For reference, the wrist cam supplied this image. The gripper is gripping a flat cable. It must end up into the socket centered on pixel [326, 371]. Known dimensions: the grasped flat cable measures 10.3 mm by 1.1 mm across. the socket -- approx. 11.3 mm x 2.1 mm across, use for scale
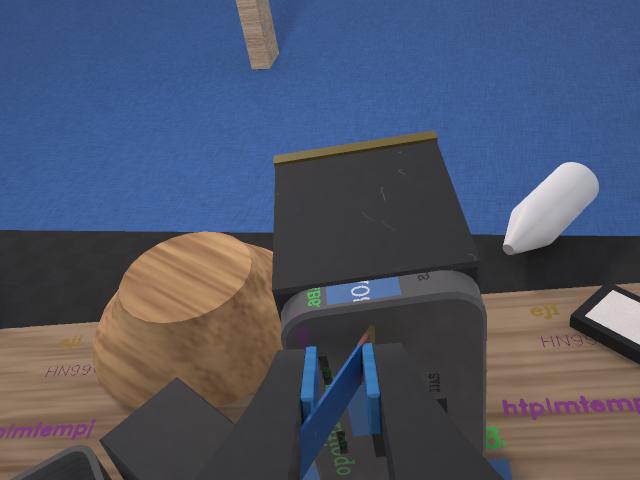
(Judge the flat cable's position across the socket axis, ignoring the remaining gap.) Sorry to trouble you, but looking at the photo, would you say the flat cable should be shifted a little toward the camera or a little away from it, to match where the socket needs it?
away

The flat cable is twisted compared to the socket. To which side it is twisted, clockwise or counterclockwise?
Clockwise

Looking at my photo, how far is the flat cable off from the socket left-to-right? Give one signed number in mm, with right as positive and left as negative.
+12.0 mm

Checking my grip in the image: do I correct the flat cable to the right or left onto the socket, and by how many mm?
Left, 12.0 mm

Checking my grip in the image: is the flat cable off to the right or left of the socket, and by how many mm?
Right, 12.0 mm

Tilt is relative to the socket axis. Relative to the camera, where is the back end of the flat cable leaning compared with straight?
Toward the camera

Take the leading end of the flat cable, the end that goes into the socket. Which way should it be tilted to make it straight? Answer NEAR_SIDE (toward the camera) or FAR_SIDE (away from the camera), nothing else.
NEAR_SIDE

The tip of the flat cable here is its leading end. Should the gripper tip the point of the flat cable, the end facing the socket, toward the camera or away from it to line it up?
Toward the camera

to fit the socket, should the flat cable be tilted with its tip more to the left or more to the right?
left

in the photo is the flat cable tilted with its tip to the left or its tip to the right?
right

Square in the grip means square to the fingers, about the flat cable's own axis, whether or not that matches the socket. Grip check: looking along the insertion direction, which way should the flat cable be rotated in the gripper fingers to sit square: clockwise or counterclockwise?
Counterclockwise

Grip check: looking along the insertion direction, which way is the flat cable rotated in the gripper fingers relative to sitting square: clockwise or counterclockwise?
Clockwise
